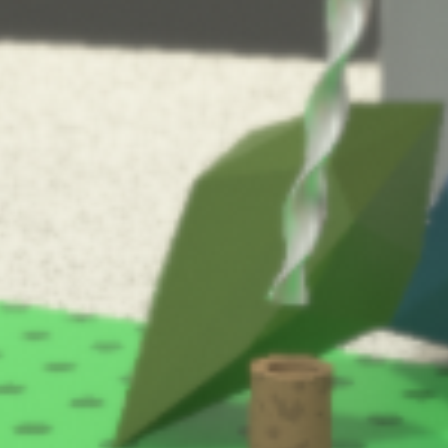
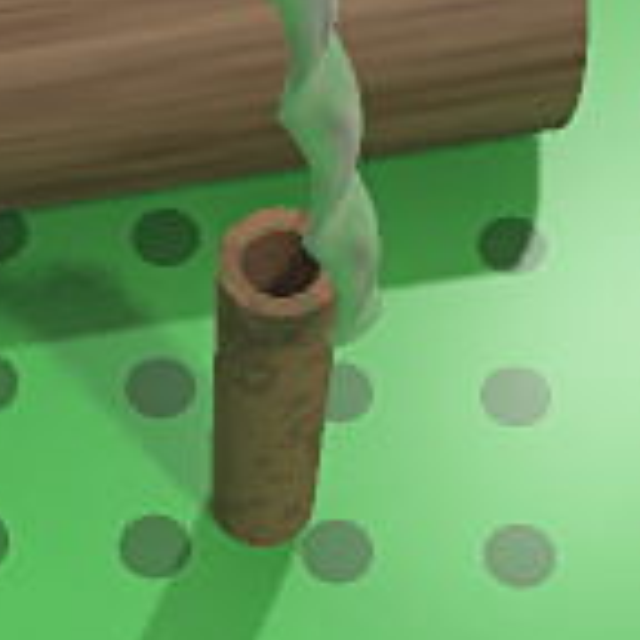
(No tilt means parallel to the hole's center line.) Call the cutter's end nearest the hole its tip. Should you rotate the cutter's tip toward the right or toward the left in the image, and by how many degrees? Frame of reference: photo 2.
Toward the left, 10°

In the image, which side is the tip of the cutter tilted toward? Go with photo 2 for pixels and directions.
Right

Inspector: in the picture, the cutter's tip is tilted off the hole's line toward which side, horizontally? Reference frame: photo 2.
Right

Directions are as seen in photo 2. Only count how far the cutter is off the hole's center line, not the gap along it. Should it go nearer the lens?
No

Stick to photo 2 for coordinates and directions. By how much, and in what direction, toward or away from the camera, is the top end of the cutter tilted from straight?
3° toward the camera

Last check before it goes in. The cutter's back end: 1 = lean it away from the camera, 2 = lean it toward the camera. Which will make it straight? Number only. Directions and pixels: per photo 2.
1

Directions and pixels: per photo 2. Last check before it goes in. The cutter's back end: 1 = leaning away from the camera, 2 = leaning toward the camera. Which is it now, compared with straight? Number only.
2

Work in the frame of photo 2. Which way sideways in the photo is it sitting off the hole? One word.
right

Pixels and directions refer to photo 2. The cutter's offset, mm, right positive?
5 mm
